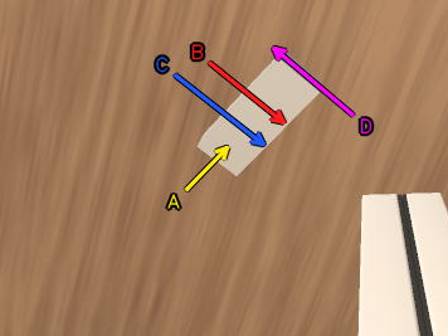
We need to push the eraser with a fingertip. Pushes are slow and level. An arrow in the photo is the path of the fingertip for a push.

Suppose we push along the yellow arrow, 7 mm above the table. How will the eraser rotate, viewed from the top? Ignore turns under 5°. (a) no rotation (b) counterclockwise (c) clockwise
a
